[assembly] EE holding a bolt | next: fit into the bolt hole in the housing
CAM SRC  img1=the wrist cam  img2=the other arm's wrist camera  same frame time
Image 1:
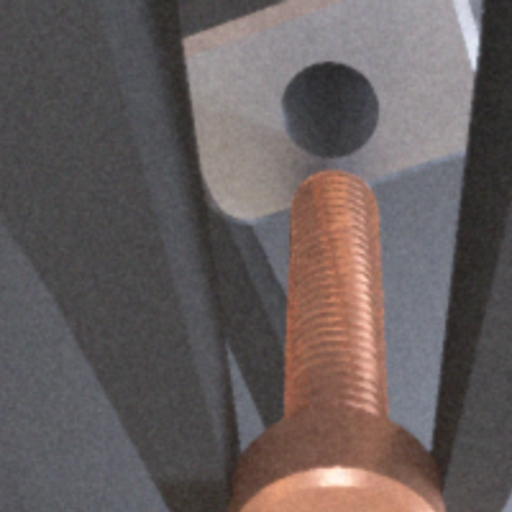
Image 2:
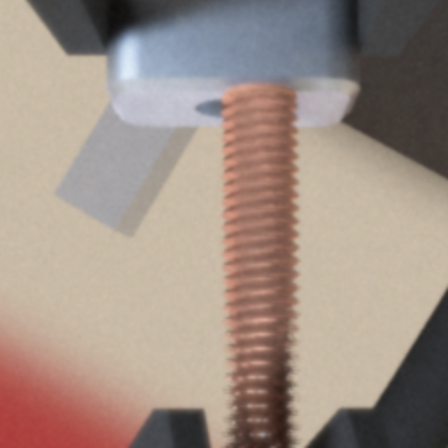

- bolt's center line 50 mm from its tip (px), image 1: (336, 497)

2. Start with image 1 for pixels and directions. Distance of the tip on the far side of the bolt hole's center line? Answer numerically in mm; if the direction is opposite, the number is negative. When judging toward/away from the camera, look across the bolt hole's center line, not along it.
10.8
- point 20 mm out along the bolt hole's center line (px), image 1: (330, 208)
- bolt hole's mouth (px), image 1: (330, 111)
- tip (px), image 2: (259, 93)

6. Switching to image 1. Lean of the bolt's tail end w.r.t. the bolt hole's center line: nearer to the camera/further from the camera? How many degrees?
nearer, 0.1°
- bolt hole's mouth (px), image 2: (232, 108)
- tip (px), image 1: (334, 210)
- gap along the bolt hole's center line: 0.7 mm
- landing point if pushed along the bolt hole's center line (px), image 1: (334, 206)
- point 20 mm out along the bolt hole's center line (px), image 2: (232, 252)
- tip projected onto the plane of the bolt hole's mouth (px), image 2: (259, 87)
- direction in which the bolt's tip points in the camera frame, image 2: [0.00, -0.98, 0.20]
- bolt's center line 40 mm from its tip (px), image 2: (261, 412)

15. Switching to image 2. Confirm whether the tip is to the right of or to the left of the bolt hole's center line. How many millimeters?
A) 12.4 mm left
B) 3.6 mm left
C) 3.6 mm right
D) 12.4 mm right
C

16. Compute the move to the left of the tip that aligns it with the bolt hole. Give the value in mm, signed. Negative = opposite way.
3.6
